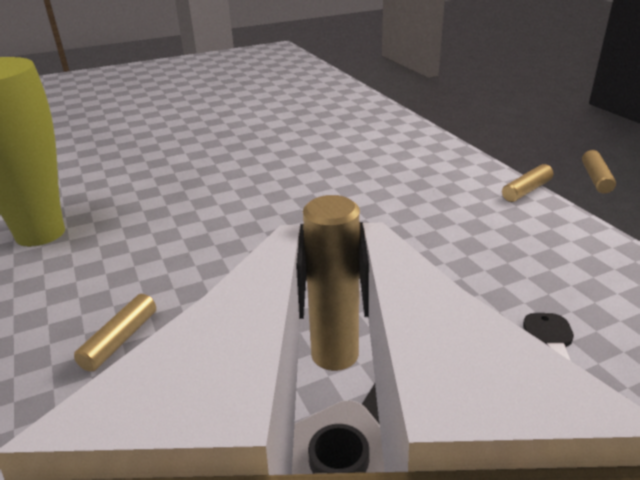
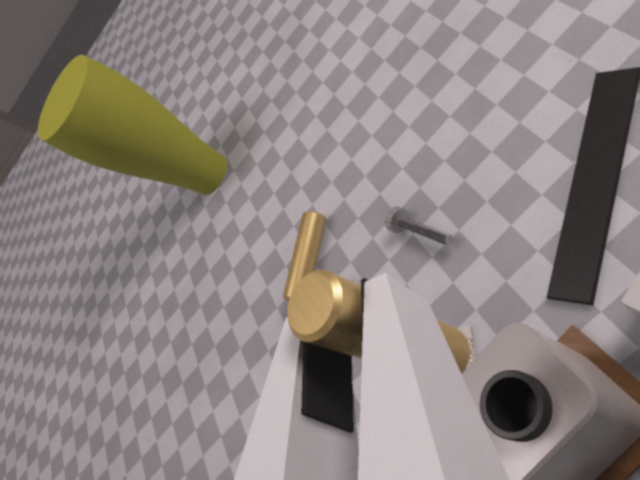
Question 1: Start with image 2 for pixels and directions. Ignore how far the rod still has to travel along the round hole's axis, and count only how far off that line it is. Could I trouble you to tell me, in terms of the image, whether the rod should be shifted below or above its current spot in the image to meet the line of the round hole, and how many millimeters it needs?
Below, 6 mm
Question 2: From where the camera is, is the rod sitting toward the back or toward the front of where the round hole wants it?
back
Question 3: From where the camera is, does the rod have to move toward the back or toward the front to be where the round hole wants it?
front
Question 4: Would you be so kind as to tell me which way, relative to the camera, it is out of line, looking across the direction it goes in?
Away from the camera
